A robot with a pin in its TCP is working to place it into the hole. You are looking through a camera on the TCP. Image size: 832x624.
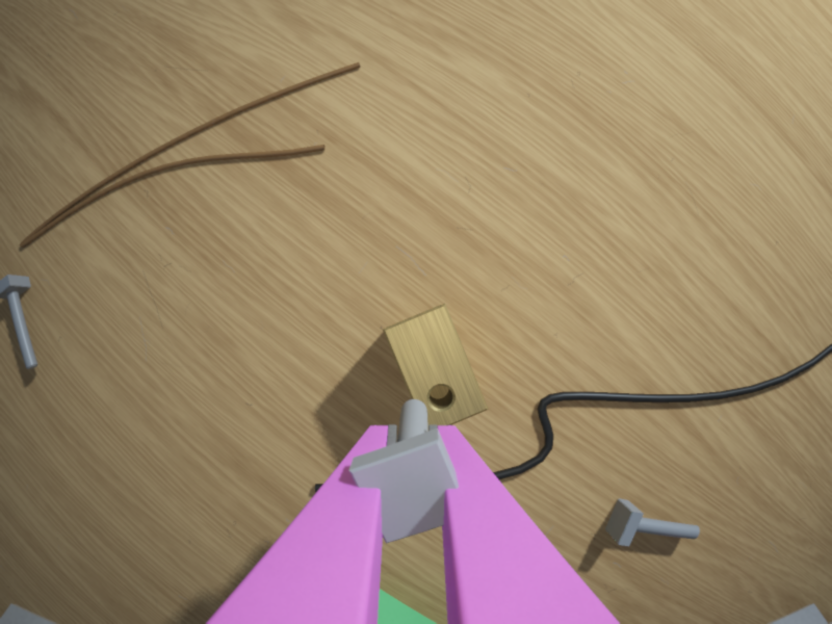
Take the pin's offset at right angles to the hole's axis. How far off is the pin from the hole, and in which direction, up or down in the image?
2 mm up
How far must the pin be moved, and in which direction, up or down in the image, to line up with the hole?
2 mm down
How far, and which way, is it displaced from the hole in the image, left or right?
10 mm left
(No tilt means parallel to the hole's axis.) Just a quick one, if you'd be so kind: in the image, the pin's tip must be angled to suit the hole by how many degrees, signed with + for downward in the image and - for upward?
+6°
